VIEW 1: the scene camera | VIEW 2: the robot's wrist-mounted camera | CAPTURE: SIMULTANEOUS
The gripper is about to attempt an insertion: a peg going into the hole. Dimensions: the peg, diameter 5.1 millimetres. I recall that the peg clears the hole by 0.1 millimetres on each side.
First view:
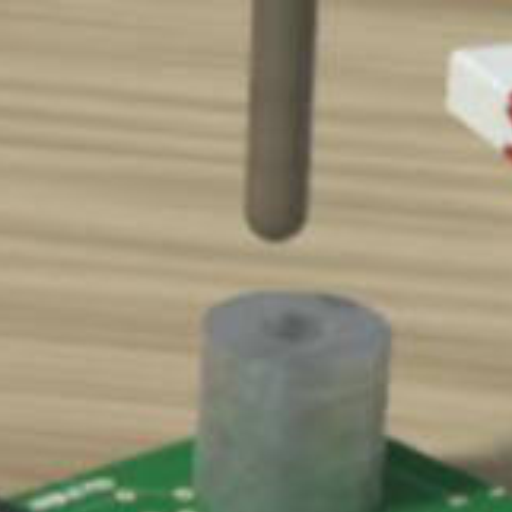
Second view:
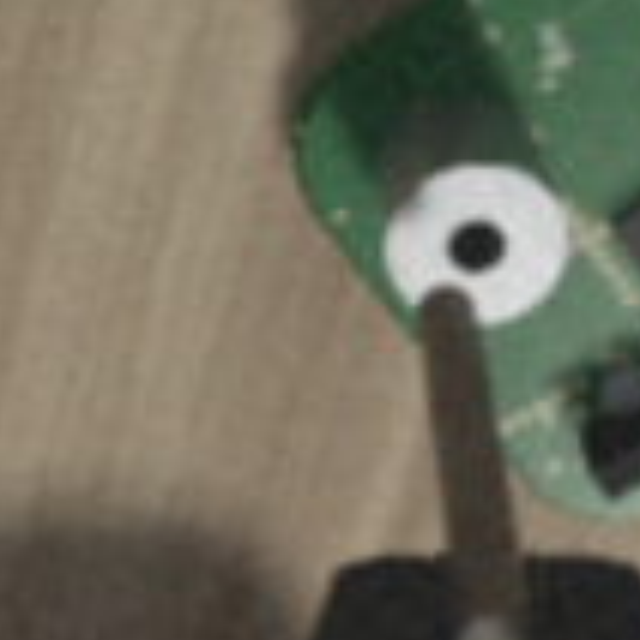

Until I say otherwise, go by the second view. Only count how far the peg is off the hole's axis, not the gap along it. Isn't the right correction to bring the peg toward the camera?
Yes
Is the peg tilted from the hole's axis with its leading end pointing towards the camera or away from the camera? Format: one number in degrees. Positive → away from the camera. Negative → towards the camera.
0
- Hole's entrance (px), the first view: (297, 327)
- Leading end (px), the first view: (275, 240)
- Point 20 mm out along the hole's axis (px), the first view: (311, 83)
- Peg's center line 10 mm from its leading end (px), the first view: (280, 118)
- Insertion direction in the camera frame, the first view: [-0.05, 0.89, 0.46]
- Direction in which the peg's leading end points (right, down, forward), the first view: [-0.04, 0.89, 0.45]
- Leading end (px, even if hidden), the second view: (444, 298)
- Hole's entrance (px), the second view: (476, 246)
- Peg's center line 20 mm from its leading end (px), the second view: (465, 430)
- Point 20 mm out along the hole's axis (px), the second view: (505, 368)
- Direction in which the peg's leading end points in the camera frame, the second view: [0.00, -0.53, 0.85]
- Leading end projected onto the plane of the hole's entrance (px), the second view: (437, 264)
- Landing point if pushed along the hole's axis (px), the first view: (270, 311)
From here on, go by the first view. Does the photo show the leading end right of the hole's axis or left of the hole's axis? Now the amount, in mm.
2.1 mm left
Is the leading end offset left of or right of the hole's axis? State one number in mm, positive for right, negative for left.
-2.1
